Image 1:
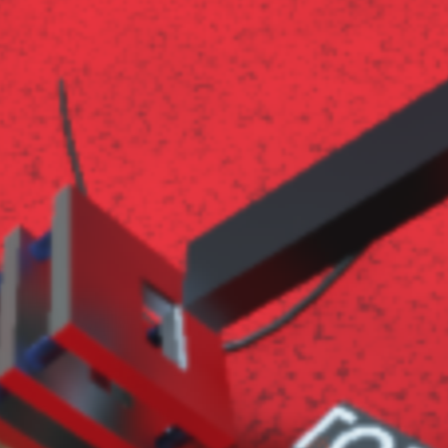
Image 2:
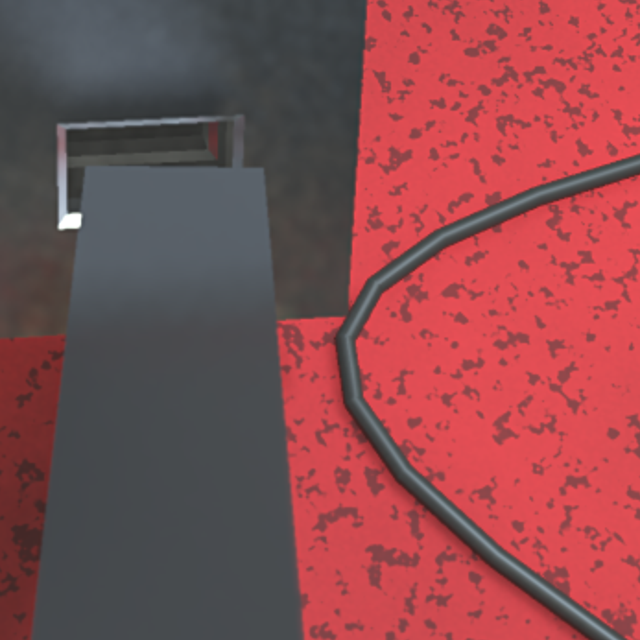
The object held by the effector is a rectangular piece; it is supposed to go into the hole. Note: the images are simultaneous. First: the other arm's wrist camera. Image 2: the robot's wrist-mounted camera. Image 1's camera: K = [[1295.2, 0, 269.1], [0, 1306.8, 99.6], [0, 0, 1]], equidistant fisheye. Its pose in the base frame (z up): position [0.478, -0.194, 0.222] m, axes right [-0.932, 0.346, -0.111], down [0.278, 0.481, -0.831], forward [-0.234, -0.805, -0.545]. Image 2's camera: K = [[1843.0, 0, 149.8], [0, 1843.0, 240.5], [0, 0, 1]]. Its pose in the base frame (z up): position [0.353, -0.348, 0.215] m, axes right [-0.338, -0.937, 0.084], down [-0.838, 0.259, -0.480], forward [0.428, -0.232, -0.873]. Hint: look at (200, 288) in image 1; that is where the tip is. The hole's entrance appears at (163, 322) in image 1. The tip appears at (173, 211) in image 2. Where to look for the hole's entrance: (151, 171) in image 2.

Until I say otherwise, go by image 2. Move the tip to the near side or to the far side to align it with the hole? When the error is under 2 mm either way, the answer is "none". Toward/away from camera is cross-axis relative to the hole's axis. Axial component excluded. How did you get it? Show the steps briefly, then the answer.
Image 2: tip at (173, 211), hole at (151, 171)
Image 1: tip at (200, 288), hole at (163, 322)
Let g be the gap along the axis, d the offset away from image 2's camera, and s the offset to the right in image 2
s ≈ 1.0 mm
In image 2 it looks 4.8 mm out along the axis: 0.44 g + 0.9 d = 4.8
In image 1 it looks 10.5 mm out along the axis: 0.9 g + 0.34 d + 0.27 s = 10.5
Solving: g = 11.5 mm, d = -0.3 mm
=> none
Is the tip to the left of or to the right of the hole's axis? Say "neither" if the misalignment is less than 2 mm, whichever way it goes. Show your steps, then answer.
Tip at (173, 211), hole at (151, 171)
Gap along the axis ≈ 11.5 mm
Pushed straight in, it lands at (158, 166)
Its miss has a component of 8.6 px right
Scale that way ≈ 8.91 px/mm
Offset = 8.6 / 8.91 = 1.0 mm
=> neither
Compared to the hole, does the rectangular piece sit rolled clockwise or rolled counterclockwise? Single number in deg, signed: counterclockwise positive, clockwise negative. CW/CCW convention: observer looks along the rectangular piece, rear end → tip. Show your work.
Across its tip, its midline runs from (86, 210) to (261, 212)
Matched to the hole, that would run from (86, 210) to (261, 212)
So it's rolled about 0°
=> 0
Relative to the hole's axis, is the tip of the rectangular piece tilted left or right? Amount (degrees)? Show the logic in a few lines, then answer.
Tip at (173, 211)
50 mm back along its center line: (170, 481)
If it were straight, that would be at (265, 475)
The difference has a component of 91.9 px left
At about 12.1 px/mm, that's 91.9 / 12.1 = 7.6 mm
Its rear end leans asin(7.6 / 50) = 9° that way, so its tip points right
=> 9 degrees right
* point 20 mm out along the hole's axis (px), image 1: (233, 269)
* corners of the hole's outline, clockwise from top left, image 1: (143, 279), (177, 305), (183, 365), (147, 339)
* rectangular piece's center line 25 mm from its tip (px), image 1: (293, 232)
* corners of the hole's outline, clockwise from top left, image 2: (66, 132), (235, 123), (232, 209), (67, 219)
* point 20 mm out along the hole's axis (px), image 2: (178, 253)
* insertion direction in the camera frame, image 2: [-0.14, -0.45, 0.88]
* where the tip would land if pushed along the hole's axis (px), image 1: (161, 318)
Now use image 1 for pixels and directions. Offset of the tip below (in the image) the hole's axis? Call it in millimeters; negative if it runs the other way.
-1.0
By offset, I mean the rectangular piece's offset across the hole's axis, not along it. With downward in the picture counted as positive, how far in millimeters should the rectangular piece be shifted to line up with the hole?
+1.0 mm
